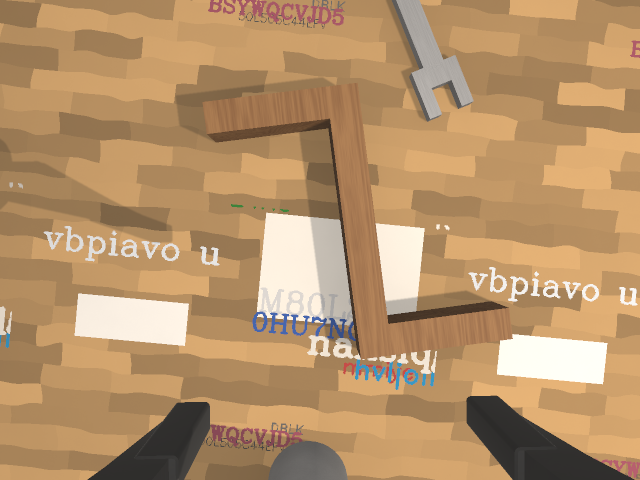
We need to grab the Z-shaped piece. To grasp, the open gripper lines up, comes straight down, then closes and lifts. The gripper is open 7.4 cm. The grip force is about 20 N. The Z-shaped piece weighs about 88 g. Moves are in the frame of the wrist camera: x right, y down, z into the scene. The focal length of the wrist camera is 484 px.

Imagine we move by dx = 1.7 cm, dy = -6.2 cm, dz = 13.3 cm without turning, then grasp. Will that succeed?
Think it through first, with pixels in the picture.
Open fingertips: [293, 219] and [424, 217]
Their height above the table: 3.3 cm
Way in: clear.
Between the pads: nothing. They close 0.6 cm short of it.
Answer: No.
